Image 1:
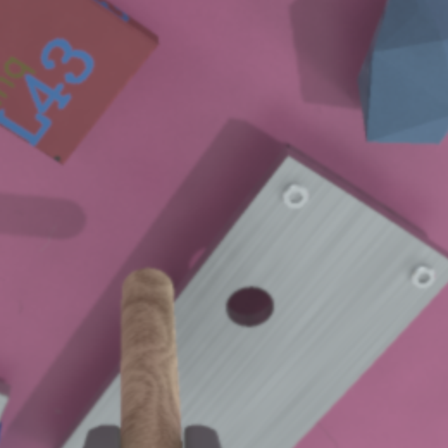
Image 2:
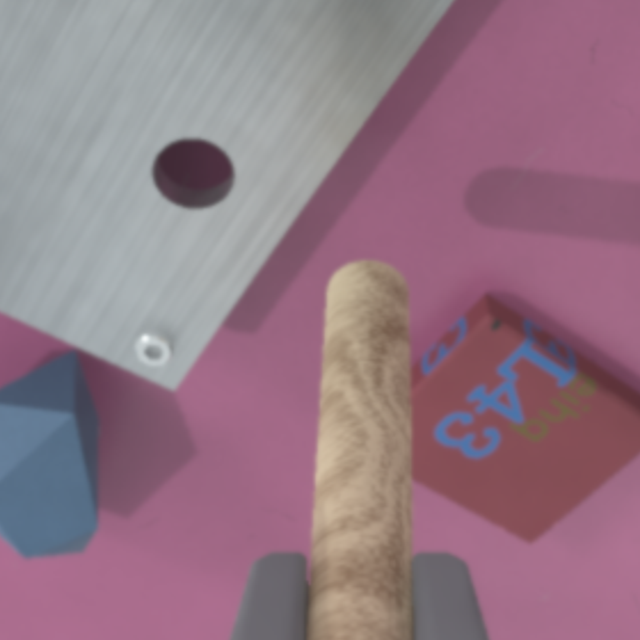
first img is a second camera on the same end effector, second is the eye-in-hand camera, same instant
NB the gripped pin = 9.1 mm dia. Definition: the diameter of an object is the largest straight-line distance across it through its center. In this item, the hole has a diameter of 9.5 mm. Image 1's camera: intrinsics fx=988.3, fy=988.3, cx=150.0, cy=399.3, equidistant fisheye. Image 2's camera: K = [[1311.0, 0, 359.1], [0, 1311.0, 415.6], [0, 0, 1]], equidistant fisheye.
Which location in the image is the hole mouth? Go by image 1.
(250, 307)

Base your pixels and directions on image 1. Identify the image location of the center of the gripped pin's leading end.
(147, 287)

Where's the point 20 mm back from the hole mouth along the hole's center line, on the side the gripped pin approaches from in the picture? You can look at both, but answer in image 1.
(258, 369)

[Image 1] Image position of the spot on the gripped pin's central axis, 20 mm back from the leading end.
(148, 353)

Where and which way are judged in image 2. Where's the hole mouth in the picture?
(193, 174)

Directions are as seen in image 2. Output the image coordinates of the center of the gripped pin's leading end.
(368, 290)

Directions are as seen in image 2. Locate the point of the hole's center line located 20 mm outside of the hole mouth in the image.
(173, 275)

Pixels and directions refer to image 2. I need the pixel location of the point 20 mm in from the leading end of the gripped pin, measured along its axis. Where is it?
(365, 408)

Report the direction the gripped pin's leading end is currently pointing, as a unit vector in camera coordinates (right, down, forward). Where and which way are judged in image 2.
[0.02, -0.67, 0.74]

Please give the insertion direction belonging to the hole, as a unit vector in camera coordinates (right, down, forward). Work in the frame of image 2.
[0.00, -0.66, 0.75]

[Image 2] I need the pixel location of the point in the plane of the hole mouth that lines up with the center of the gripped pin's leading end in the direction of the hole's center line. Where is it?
(367, 245)

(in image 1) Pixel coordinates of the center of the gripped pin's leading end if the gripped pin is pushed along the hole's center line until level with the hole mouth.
(147, 262)

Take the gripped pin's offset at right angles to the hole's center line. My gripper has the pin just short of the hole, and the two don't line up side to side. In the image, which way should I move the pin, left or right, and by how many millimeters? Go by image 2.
Left, 20.8 mm

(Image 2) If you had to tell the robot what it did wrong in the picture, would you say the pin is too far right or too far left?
I'd say it's too far right.

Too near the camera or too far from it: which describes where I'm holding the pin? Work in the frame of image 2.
Too far from it.

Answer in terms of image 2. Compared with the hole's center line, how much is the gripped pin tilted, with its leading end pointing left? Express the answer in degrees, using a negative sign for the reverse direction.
-1

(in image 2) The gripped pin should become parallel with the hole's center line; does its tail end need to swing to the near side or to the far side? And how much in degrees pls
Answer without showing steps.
0°
